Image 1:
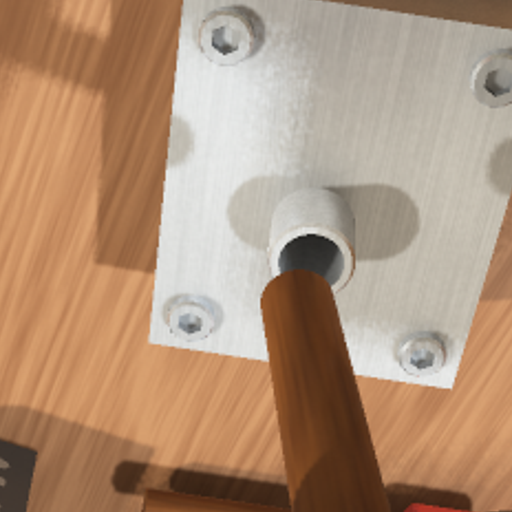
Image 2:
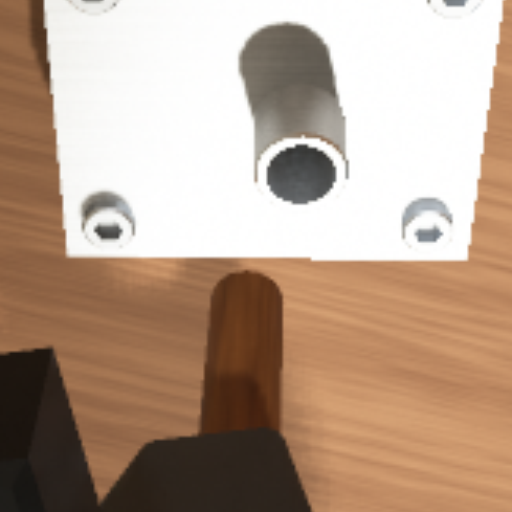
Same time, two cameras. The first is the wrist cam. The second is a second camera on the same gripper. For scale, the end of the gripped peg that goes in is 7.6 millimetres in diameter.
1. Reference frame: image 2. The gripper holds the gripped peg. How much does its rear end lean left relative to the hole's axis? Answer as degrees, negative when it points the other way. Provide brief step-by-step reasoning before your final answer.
Tip at (247, 302)
10 mm back along its center line: (243, 356)
If it were straight, that would be at (247, 366)
The difference has a component of 2.8 px left
At about 10.03 px/mm, that's 2.8 / 10.03 = 0.3 mm
Its rear end leans asin(0.3 / 10) = 2° that way, so its tip points right
Answer: 2

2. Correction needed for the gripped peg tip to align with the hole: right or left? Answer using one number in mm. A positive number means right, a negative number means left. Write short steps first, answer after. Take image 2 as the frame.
Tip at (247, 302), hole at (301, 175)
Gap along the axis ≈ 19.6 mm
Pushed straight in, it lands at (246, 189)
Its miss has a component of 54.7 px left
Scale that way ≈ 8.91 px/mm
Offset = 54.7 / 8.91 = 6.1 mm
Answer: 6.1

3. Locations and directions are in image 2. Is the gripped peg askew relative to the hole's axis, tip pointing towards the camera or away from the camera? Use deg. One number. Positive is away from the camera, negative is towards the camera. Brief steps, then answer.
If it were straight, the gripped peg would be seen about 40° from end-on
It's seen about 32° from end-on
Its rear end leans 40 - 32 = 8° towards the camera, so its tip points away from the camera
Answer: 8

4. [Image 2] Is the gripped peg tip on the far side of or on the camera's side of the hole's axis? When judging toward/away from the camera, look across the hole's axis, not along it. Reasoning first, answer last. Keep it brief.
Image 2: tip at (247, 302), hole at (301, 175)
Image 1: tip at (297, 301), hole at (311, 263)
Let g be the gap along the axis, d the offset away from image 2's camera, and s the offset to the right in image 2
s ≈ -6.1 mm
In image 2 it looks 12.7 mm out along the axis: 0.58 g + 0.81 d + 0.02 s = 12.7
In image 1 it looks -1.3 mm across the axis (right is positive): -1.0 d - 0.09 s = -1.3
Solving: g = 19.5 mm, d = 1.8 mm
Answer: far side

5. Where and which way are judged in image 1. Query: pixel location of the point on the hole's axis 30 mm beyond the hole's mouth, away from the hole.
(304, 410)

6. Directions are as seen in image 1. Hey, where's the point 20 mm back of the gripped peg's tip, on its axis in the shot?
(320, 414)

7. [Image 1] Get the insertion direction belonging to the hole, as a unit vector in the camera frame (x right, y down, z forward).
[0.08, -0.57, 0.81]

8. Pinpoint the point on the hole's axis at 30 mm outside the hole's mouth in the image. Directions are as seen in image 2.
(308, 354)

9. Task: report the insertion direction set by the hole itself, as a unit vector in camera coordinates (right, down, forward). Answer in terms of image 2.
[-0.01, -0.74, 0.68]

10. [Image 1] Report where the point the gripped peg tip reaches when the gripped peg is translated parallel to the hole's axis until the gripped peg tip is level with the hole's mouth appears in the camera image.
(302, 216)

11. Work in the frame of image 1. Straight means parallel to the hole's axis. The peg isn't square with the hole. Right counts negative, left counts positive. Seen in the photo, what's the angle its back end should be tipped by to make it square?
8°

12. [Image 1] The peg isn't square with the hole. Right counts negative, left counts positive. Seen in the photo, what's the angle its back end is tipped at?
-8°
